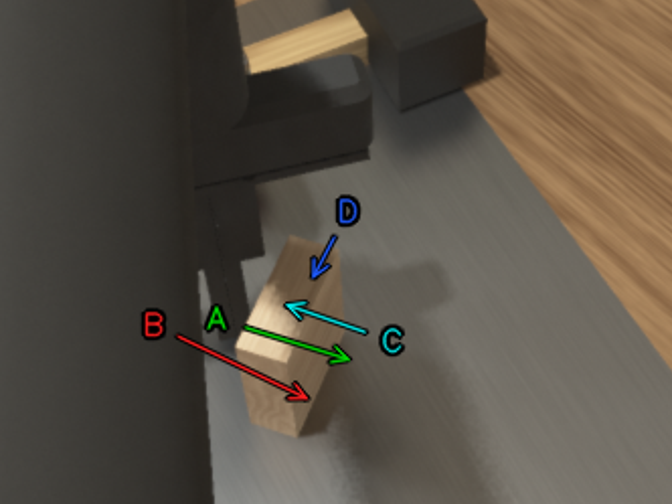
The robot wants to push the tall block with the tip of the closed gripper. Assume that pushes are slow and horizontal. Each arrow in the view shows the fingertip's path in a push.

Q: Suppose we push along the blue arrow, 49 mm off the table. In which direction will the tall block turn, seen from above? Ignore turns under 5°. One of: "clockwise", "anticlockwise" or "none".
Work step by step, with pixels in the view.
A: The push goes from (334, 237) to (313, 276).
In the view, it goes mostly down.
The center of mass is at (293, 338). Projected to the push's height, it's at (291, 320).
The push's line passes through the center of mass.
Pushing down, through the center of mass, slides it with almost no turn.
Answer: none
